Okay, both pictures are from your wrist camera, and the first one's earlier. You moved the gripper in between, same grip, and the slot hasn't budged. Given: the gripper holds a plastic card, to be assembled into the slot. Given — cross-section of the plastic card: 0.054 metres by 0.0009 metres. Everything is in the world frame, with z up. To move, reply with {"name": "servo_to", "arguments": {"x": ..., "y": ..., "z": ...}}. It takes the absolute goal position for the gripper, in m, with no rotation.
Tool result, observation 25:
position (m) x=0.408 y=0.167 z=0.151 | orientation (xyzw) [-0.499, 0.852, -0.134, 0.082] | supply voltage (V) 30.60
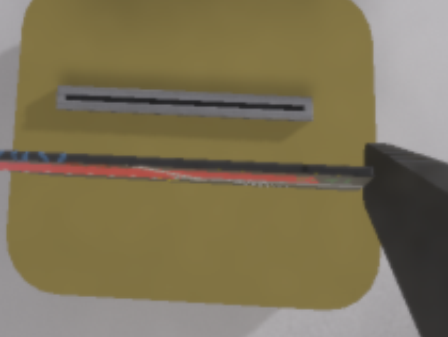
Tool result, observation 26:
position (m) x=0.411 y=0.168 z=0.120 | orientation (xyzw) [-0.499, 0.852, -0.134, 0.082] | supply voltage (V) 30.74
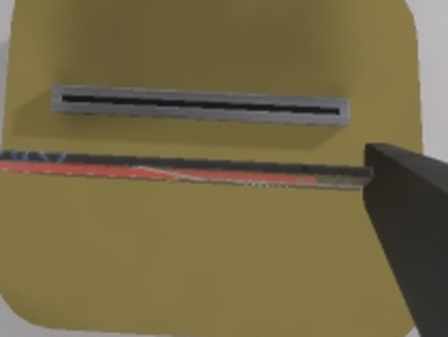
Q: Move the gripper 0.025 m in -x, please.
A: {"name": "servo_to", "arguments": {"x": 0.386, "y": 0.168, "z": 0.120}}

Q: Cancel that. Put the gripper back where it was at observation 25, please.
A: {"name": "servo_to", "arguments": {"x": 0.408, "y": 0.167, "z": 0.151}}
